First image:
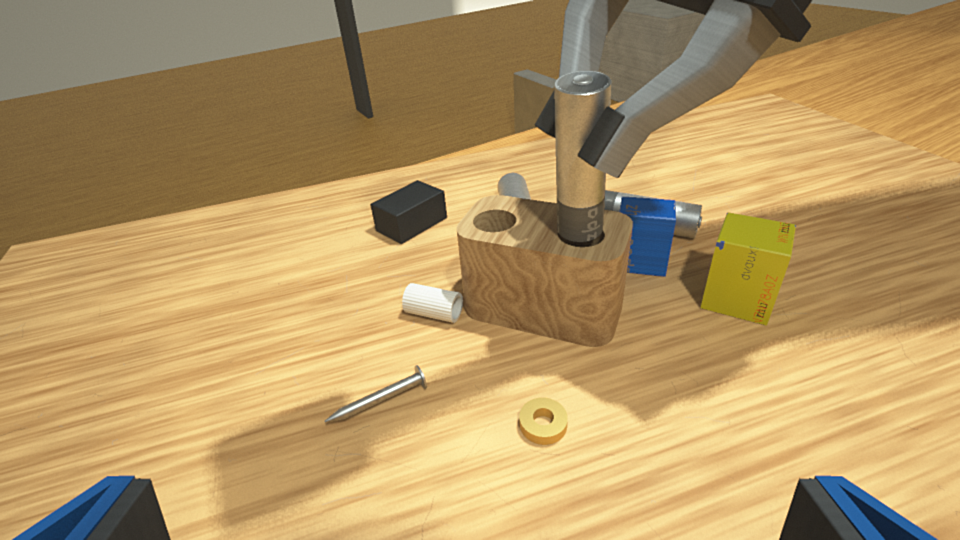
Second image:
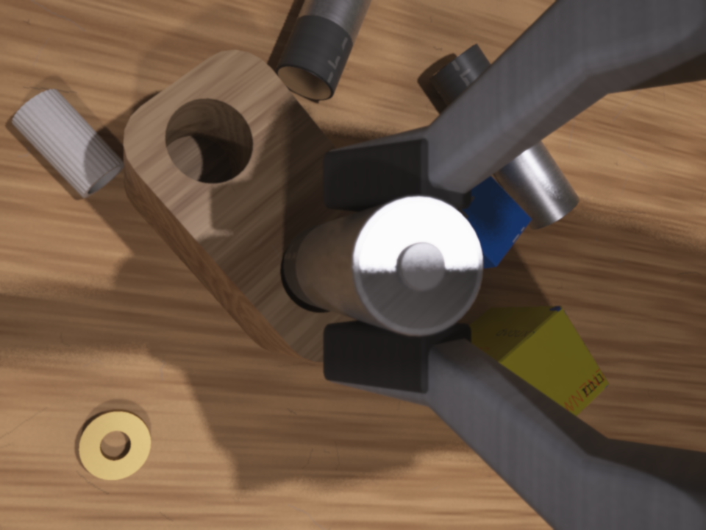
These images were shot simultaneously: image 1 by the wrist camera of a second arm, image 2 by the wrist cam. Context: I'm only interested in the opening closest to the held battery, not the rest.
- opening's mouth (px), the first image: (581, 234)
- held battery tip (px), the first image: (579, 228)
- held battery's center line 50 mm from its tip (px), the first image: (581, 130)
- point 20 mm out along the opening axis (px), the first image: (583, 196)
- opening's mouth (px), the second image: (320, 271)
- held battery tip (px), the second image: (323, 266)
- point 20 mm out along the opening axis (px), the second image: (345, 265)
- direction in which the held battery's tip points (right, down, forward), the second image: [-0.25, 0.00, 0.97]
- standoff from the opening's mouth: 0.003 m
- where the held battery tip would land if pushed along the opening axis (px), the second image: (320, 266)
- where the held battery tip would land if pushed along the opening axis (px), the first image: (579, 233)
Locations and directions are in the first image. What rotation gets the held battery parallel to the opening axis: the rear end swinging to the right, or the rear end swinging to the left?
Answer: right
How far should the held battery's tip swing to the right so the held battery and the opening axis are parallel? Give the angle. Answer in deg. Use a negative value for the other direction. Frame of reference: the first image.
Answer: -2
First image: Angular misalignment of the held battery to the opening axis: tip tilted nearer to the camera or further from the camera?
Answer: further
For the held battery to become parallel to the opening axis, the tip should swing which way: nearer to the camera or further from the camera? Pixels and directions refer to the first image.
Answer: nearer
